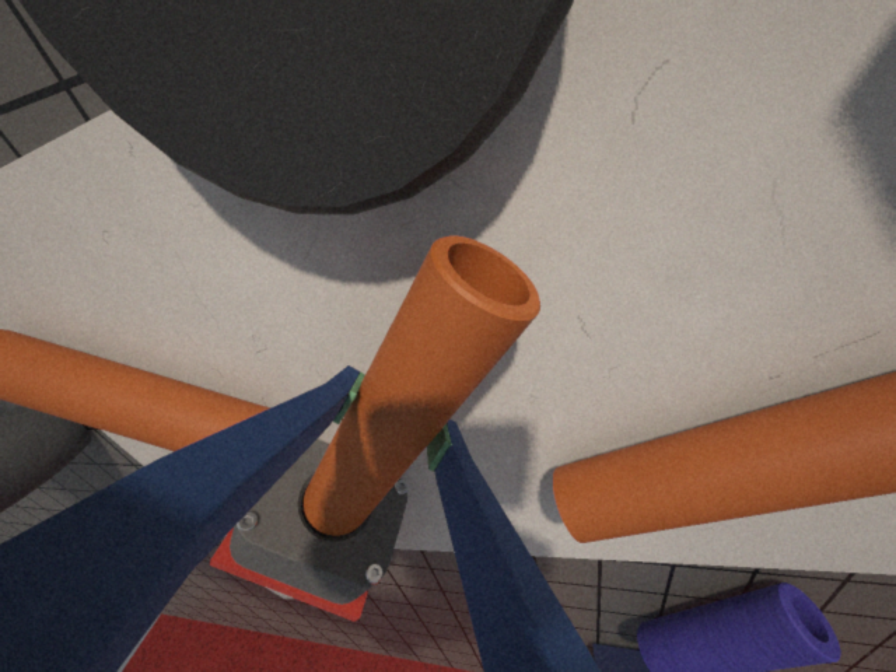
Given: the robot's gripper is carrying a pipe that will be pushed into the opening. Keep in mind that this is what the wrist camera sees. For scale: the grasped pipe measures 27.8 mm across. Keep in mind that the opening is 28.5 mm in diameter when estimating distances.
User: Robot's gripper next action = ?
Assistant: It's lined up and straight, so slide it straight in.
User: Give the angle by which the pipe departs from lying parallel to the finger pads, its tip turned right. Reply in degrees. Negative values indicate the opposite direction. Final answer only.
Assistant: 2.5
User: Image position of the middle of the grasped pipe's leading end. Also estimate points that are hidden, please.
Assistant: (338, 499)
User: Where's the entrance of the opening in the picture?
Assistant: (337, 500)
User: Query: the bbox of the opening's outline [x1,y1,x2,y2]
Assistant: [302, 468, 369, 536]
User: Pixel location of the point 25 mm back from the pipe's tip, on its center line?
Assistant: (355, 473)
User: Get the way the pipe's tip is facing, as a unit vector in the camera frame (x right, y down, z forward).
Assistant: [-0.45, 0.67, 0.59]
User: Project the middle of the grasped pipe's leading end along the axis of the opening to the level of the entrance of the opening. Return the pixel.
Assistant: (337, 501)
